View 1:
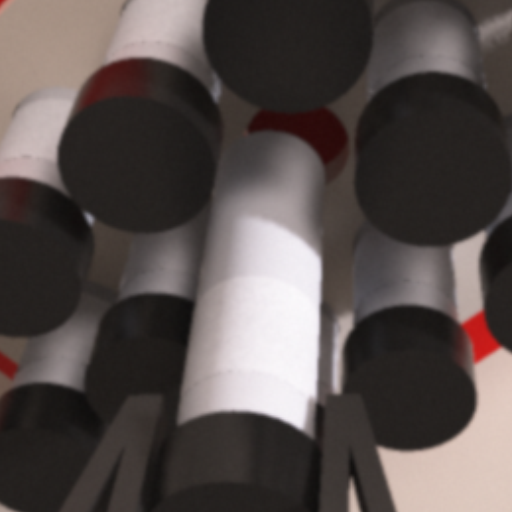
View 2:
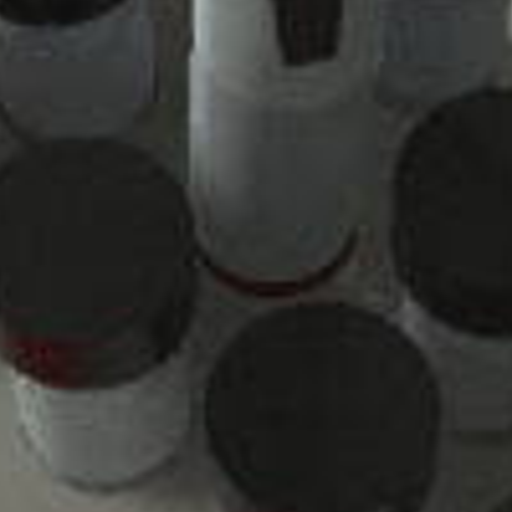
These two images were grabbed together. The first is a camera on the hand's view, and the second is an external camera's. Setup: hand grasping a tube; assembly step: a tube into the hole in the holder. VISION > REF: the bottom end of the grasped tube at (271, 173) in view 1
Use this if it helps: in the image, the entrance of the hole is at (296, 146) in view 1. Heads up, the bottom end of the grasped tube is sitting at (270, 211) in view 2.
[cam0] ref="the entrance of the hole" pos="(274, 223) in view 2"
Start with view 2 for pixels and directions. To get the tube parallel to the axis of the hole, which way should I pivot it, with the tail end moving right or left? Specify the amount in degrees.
4° left
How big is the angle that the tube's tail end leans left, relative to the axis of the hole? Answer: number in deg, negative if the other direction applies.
-4
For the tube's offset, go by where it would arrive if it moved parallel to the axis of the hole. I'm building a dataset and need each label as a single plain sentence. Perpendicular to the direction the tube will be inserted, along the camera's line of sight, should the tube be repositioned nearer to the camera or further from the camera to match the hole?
It should be repositioned further from the camera.
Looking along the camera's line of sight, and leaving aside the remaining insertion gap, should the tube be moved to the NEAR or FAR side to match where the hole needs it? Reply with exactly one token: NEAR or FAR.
FAR
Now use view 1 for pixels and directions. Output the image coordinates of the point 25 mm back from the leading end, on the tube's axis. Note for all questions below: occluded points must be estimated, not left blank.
(260, 281)
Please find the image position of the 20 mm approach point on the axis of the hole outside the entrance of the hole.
(289, 217)
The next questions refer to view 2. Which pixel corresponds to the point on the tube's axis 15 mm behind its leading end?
(278, 135)
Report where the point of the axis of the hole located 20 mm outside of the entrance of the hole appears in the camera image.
(271, 127)
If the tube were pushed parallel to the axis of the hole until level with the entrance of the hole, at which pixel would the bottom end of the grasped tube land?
(272, 254)
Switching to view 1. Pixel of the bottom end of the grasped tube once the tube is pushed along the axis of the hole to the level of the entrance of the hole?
(275, 141)
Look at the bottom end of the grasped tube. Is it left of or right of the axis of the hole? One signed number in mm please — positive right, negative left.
-3.4
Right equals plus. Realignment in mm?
3.4 mm
